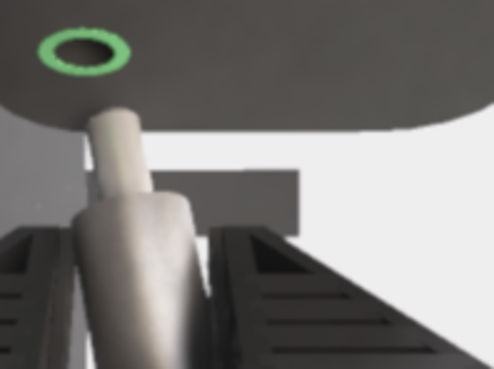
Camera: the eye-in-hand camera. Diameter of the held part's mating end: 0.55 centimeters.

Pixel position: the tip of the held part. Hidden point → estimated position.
(110, 116)
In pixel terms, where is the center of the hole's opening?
(84, 52)
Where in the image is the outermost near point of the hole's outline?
(84, 36)
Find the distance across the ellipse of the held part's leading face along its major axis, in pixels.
37 px
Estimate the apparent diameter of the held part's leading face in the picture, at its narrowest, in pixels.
16 px
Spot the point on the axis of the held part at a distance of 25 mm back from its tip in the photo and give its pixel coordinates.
(155, 352)
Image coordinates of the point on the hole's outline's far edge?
(84, 67)
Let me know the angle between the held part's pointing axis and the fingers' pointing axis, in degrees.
33 deg
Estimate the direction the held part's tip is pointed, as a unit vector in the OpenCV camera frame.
[-0.17, -0.94, 0.31]
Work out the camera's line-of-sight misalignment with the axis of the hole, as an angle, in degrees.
61 deg
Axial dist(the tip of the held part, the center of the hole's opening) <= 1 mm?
Yes
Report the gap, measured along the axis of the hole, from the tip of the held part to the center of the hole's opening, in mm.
0.5 mm
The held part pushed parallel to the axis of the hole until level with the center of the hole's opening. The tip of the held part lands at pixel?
(110, 111)
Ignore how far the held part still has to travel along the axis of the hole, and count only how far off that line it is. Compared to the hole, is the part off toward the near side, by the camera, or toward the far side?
Toward the far side, 12.0 mm.
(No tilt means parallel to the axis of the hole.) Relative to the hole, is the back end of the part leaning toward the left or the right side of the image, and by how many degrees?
Toward the right side, 10 degrees
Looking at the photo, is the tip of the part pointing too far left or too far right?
It's pointing too far left.
